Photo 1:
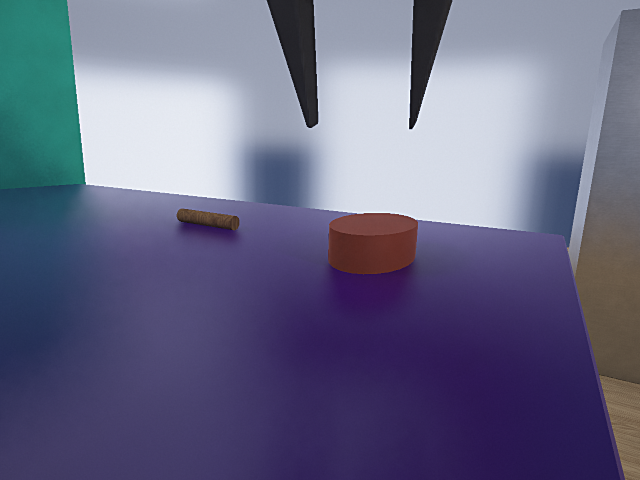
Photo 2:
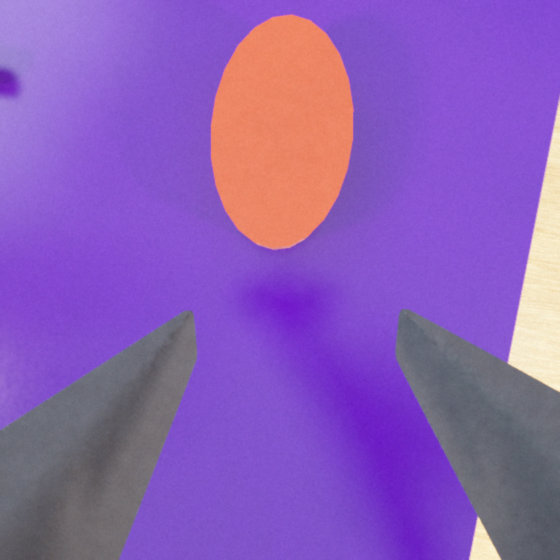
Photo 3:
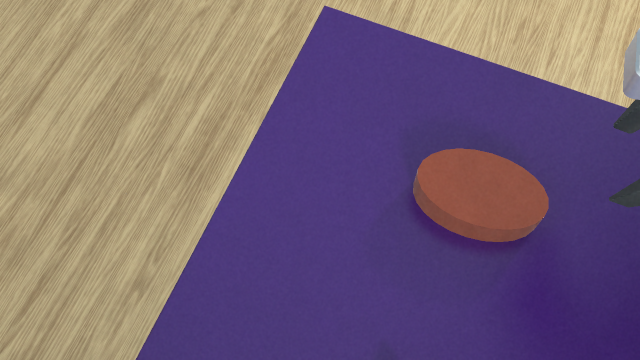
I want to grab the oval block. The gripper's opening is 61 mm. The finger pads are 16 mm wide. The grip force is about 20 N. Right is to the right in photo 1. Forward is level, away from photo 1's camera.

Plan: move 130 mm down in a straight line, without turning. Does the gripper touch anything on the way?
Yes
